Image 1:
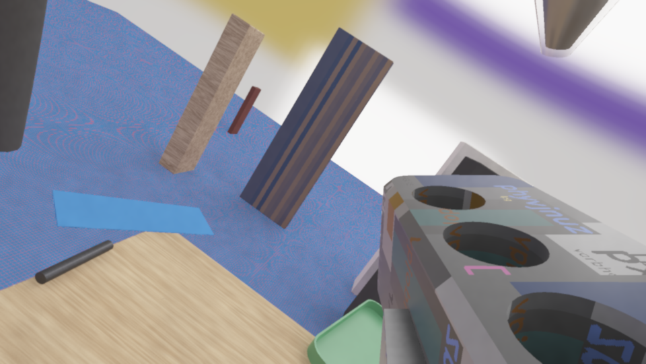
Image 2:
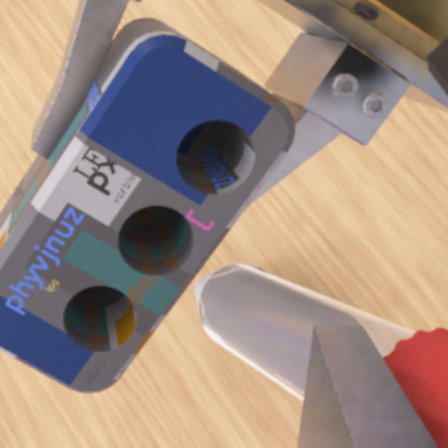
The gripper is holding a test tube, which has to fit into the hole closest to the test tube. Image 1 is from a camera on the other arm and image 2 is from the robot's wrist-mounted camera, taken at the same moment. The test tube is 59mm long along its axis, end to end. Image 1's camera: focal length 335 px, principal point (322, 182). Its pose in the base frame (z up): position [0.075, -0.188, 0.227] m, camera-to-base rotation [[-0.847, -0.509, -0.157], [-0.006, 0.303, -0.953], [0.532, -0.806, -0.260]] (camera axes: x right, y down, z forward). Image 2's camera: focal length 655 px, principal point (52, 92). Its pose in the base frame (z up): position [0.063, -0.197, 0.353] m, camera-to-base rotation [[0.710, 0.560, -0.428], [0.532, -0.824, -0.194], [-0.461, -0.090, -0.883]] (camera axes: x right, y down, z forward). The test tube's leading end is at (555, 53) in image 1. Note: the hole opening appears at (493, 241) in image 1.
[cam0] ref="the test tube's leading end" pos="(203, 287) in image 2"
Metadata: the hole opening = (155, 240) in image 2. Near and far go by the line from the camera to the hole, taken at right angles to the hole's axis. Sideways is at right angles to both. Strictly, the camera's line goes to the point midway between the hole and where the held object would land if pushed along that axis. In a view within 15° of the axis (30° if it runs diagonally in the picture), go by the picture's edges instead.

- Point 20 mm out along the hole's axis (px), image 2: (171, 290)
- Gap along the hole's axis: 29 mm
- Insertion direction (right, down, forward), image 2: [0.01, -0.22, 0.98]
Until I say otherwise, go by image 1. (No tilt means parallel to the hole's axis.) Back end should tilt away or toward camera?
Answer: away
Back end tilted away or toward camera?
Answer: toward
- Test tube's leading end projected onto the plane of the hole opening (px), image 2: (173, 216)
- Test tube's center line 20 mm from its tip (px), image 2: (271, 323)
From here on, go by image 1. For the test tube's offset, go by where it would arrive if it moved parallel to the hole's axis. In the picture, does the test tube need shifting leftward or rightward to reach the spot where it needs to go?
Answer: It needs shifting leftward.
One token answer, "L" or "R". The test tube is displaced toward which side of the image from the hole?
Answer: R
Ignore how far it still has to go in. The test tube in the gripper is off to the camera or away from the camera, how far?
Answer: To the camera, 6 mm.
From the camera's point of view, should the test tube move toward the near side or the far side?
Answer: Toward the far side.
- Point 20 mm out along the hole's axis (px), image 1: (514, 119)
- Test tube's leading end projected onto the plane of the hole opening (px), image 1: (513, 262)
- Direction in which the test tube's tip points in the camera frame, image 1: [0.07, 0.78, 0.62]
